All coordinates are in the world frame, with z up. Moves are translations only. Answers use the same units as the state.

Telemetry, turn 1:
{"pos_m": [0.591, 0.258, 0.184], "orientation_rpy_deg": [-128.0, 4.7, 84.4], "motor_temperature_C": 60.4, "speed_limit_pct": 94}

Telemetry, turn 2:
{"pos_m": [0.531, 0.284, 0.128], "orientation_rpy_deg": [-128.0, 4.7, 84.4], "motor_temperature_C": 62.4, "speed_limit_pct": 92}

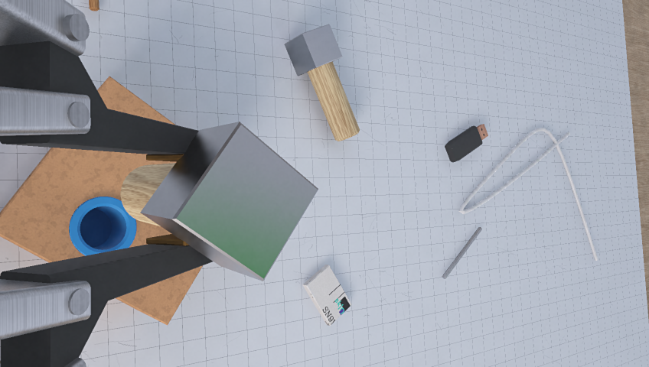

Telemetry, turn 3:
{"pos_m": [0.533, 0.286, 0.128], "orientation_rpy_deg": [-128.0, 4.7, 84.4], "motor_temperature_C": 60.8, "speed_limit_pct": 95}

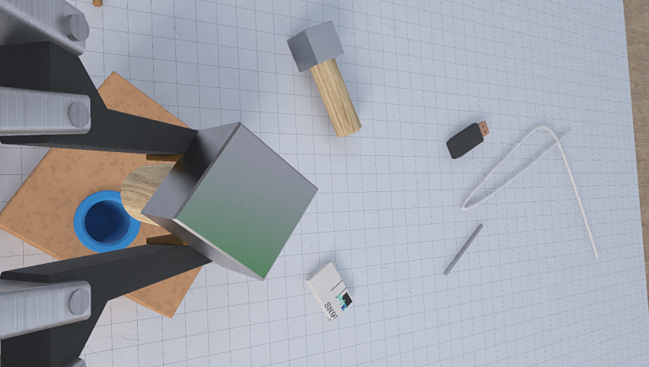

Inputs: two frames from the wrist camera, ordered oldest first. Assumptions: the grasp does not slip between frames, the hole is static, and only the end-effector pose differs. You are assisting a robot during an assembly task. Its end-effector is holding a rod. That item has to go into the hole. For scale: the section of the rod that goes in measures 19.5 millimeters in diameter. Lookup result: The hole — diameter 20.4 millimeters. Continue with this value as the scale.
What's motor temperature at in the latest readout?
60.8 C

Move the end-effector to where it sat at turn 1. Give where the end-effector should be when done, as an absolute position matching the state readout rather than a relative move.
[0.591, 0.258, 0.184]

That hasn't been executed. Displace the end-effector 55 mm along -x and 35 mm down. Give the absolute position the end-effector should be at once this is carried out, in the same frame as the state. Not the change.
[0.478, 0.286, 0.093]
